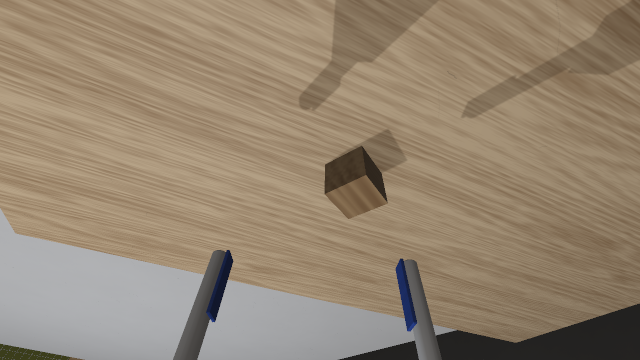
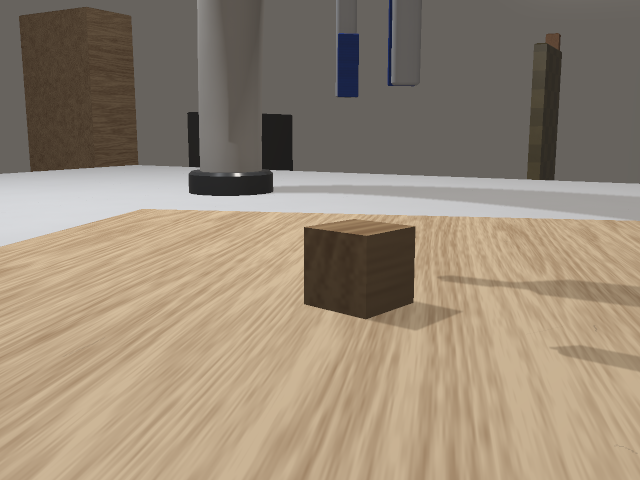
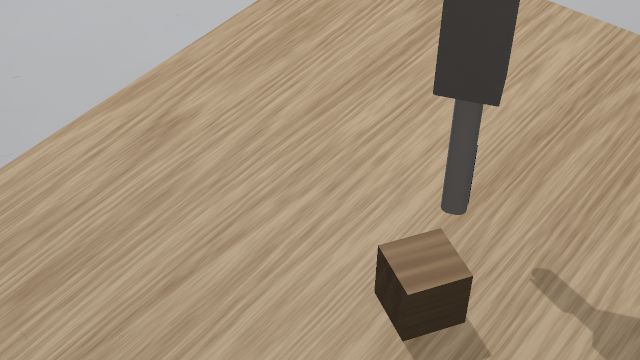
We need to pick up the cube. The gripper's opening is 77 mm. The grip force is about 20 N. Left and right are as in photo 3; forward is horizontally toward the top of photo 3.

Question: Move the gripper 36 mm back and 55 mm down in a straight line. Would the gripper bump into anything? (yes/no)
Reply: no
